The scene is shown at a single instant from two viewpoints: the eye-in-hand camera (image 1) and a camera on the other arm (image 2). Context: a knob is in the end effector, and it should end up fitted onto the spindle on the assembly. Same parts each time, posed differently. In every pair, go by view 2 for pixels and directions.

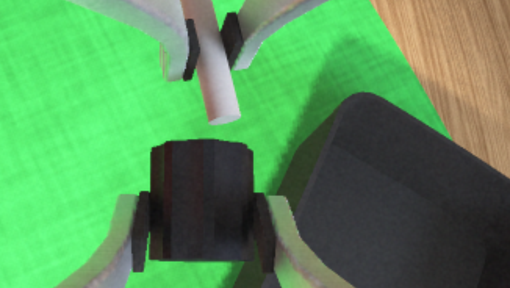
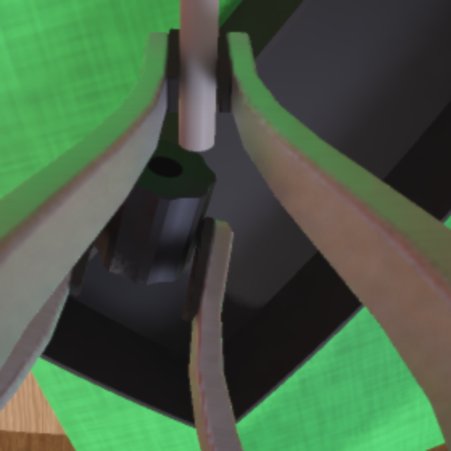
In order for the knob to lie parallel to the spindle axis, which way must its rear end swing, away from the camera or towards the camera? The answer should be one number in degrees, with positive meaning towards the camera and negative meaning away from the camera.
0.5
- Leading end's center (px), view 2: (165, 166)
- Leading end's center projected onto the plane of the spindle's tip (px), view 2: (164, 143)

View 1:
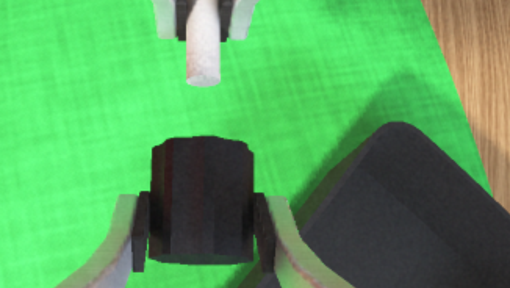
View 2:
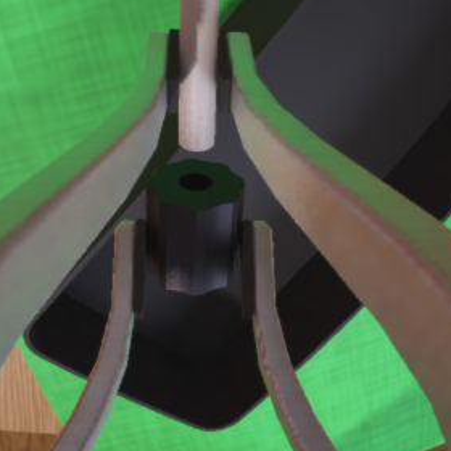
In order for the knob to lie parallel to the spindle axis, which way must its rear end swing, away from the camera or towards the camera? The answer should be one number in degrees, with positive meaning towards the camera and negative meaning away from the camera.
-3.0
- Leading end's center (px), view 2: (195, 181)
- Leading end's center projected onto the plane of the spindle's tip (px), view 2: (196, 128)

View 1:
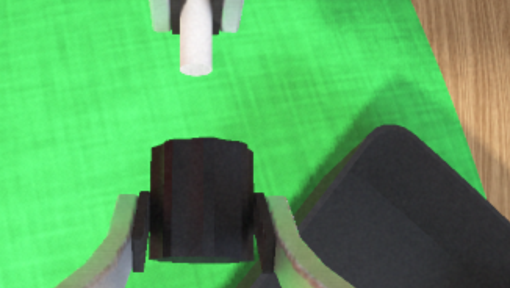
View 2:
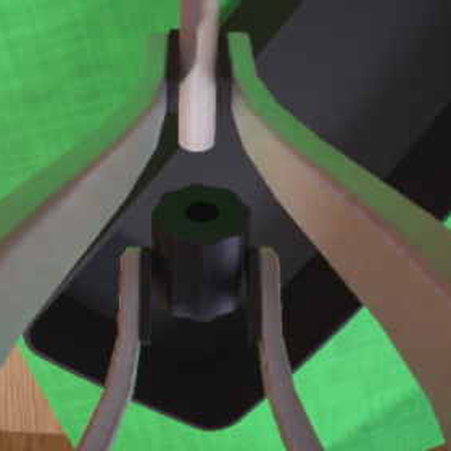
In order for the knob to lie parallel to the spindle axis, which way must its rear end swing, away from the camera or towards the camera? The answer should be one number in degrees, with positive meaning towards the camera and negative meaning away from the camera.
1.3
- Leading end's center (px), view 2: (201, 211)
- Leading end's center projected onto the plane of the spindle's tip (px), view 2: (203, 140)

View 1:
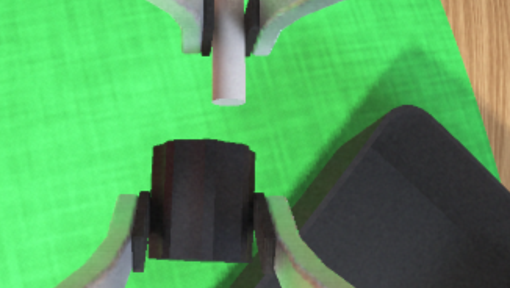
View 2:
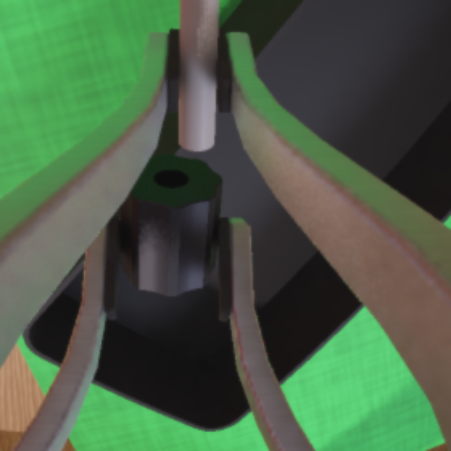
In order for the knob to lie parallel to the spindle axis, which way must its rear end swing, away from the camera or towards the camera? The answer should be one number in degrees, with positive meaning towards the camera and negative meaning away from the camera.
-2.4
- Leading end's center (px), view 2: (171, 178)
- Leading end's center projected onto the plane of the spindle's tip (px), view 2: (171, 138)

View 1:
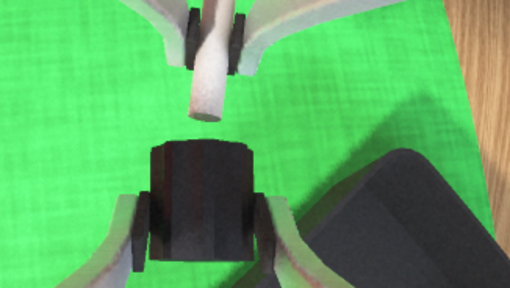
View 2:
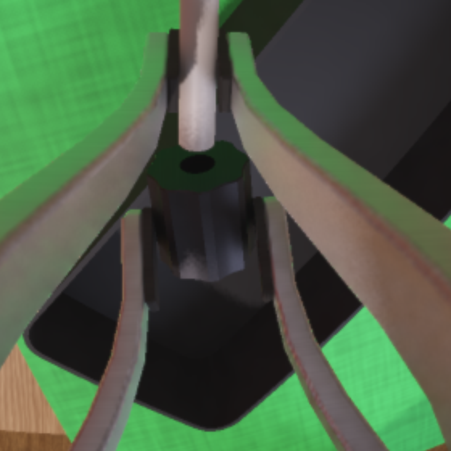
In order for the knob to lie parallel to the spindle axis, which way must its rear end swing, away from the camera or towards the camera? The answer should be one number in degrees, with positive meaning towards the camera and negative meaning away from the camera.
-0.6
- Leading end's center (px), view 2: (197, 163)
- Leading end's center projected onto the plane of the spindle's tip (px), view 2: (198, 137)
